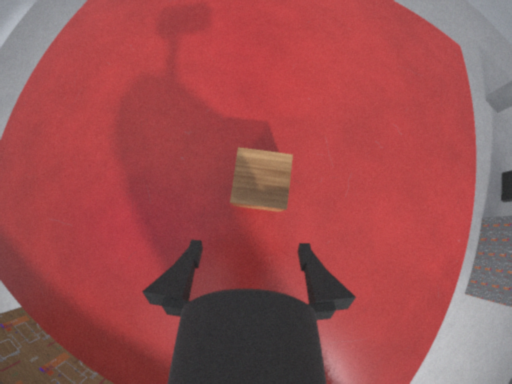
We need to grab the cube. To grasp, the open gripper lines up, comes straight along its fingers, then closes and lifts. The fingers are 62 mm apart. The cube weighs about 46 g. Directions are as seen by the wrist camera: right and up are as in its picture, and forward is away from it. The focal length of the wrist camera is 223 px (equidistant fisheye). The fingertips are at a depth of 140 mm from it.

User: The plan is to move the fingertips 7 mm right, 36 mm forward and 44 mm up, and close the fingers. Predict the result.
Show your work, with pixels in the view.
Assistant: Open fingertips: (221, 179) and (299, 182)
Their height above the table: 33 mm
Way in: clear.
The fingers overlap it by 15 mm from their tips.
Width at the pads: 43 mm
Once gripped, the pads press on it about 5° from head-on.
Weight: about 46 g
Center of mass: (260, 182)
The pads can hold that.
Answer: It's held firmly, and lifts cleanly.
